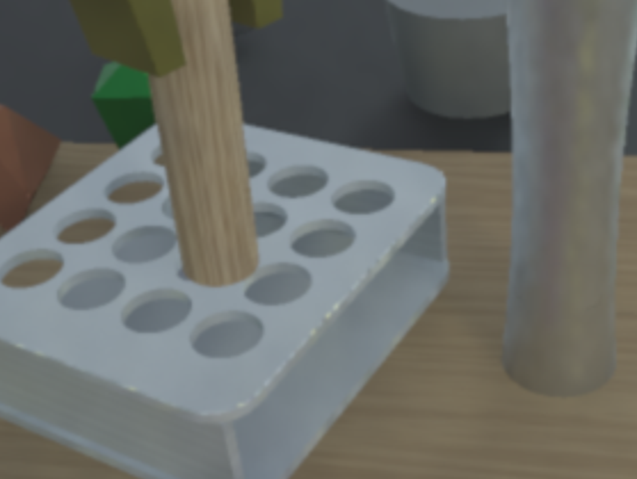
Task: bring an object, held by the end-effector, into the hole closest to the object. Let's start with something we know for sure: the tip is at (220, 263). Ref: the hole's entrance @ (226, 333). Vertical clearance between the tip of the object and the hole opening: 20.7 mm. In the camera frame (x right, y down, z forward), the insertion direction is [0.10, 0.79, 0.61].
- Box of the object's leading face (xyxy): [182, 240, 259, 287]
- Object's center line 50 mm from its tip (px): (186, 31)
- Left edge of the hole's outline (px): (189, 341)
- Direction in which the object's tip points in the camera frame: [0.06, 0.77, 0.63]
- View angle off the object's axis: 53 deg
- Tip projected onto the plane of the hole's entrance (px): (236, 341)
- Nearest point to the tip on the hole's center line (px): (210, 255)
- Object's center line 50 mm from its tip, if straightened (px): (174, 29)

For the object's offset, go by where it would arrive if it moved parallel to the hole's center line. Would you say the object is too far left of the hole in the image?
No

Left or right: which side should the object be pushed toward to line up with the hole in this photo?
left

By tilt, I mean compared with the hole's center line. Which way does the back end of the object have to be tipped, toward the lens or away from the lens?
Away from the lens

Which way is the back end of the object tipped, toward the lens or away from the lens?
Toward the lens

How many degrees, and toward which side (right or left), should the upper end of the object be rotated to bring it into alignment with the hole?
2° to the left

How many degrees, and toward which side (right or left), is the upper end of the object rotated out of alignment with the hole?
2° to the right

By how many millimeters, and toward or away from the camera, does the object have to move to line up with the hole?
3.2 mm away from the camera.

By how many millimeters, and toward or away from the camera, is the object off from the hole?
3.2 mm toward the camera.
